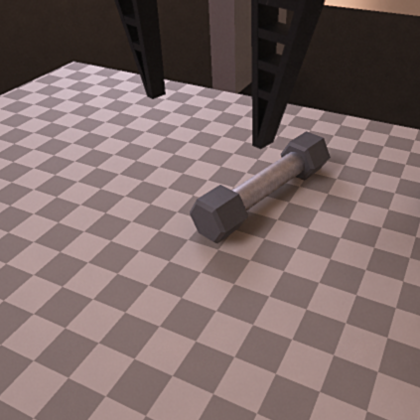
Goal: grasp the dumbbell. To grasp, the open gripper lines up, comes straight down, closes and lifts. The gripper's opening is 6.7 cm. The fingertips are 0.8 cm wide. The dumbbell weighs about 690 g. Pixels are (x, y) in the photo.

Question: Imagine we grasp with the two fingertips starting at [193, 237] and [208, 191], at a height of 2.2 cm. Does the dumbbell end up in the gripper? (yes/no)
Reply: no
